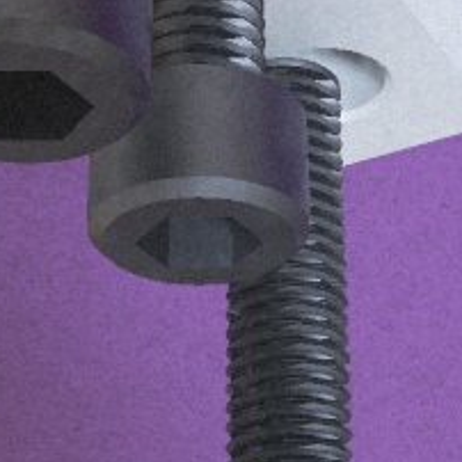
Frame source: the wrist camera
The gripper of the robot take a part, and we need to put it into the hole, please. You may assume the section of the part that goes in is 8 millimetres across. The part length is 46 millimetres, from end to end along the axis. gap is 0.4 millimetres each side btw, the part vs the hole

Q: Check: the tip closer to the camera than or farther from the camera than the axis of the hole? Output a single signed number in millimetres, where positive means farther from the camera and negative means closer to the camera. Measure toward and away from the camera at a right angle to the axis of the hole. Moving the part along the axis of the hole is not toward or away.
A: -1.0
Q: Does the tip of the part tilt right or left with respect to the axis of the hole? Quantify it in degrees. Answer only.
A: Right, 1 degree
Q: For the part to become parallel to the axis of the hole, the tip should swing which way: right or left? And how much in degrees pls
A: Left, 1 degree
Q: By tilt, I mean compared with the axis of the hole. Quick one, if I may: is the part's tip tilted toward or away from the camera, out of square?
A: Toward
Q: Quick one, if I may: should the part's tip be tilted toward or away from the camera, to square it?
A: Away
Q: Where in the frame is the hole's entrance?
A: x=322, y=87
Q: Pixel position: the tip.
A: x=283, y=84
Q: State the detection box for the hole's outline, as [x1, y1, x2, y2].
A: [259, 52, 385, 120]
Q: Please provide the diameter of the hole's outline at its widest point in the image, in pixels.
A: 127 px
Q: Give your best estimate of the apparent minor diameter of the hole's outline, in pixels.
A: 68 px
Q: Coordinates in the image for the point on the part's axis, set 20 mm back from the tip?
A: x=287, y=359
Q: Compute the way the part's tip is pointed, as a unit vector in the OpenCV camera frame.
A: [-0.04, -0.91, 0.41]
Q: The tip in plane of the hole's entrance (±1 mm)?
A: Yes
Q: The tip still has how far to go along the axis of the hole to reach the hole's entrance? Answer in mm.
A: 0.3 mm
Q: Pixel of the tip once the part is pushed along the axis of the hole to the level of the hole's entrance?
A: x=283, y=80
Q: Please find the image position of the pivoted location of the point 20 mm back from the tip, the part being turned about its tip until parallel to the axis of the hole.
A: x=292, y=354
